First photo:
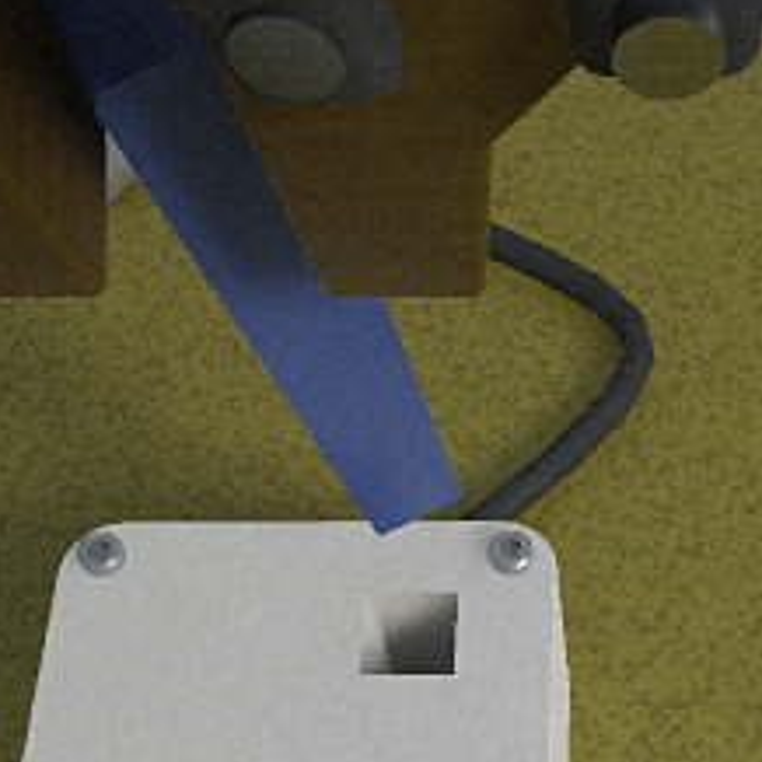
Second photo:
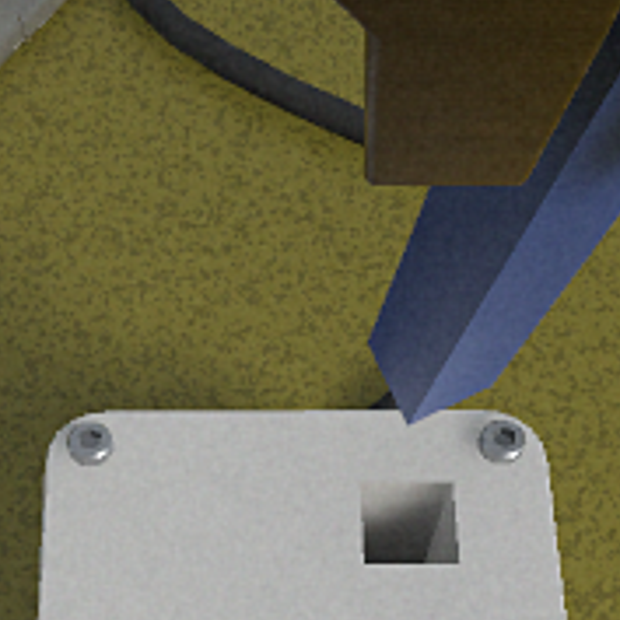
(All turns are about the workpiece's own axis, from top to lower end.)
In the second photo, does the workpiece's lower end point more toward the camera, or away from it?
Away
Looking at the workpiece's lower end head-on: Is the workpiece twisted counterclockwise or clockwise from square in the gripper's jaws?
Clockwise
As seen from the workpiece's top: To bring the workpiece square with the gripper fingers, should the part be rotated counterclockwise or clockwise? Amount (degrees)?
26° clockwise
